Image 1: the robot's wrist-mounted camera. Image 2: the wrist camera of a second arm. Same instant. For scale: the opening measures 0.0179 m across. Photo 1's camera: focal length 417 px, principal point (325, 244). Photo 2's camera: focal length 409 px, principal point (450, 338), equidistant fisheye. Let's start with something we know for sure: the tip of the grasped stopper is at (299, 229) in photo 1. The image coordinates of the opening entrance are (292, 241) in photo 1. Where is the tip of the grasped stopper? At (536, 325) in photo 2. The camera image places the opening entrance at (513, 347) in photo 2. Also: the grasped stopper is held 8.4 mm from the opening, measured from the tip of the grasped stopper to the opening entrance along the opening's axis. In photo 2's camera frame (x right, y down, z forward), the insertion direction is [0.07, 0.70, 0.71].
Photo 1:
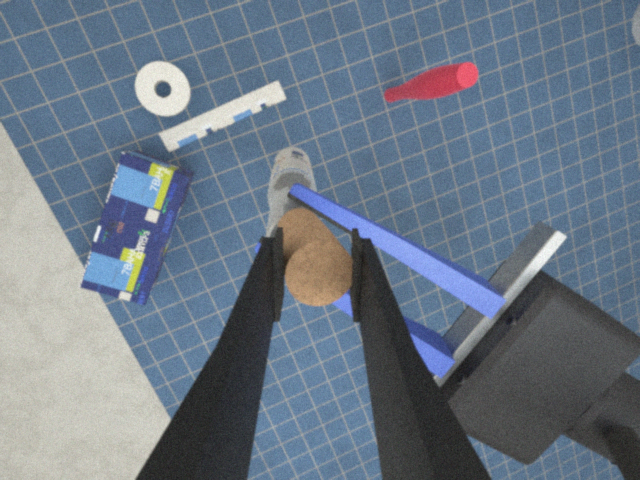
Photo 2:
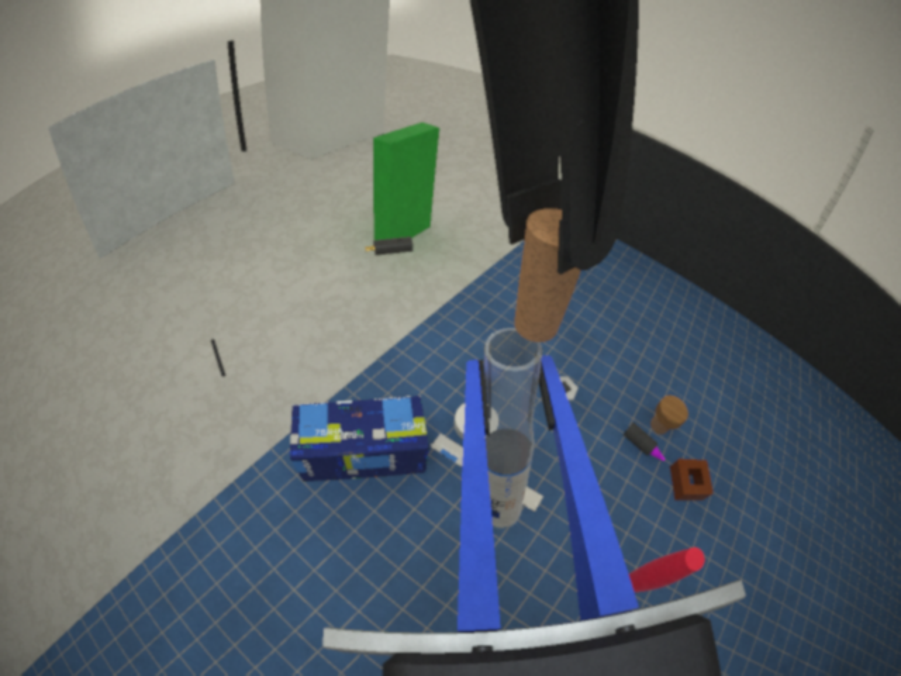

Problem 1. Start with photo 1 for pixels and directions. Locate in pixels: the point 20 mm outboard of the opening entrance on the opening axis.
(292, 262)
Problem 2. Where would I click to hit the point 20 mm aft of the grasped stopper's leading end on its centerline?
(307, 247)
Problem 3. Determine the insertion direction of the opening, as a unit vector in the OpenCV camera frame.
[-0.07, -0.36, 0.93]
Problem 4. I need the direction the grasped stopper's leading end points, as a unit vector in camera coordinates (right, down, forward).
[-0.20, -0.32, 0.93]
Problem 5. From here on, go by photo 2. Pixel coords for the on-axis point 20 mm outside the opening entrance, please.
(515, 304)
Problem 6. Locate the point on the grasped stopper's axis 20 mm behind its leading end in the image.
(547, 282)
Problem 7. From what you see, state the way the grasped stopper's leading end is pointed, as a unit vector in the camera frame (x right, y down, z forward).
[-0.02, 0.64, 0.77]
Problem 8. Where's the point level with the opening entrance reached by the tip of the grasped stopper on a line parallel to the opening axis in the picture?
(534, 342)
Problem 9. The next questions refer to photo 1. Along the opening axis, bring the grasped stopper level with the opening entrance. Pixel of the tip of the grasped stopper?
(298, 221)
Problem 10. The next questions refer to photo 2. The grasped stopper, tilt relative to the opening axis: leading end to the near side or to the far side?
far side
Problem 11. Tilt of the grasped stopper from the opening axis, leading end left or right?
left
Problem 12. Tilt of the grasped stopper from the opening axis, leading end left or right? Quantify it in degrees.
left, 6°
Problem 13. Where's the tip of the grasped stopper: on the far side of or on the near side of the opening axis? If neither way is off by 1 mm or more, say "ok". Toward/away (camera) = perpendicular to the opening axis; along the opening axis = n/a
far side
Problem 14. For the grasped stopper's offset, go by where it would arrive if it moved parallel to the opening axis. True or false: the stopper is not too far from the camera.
False
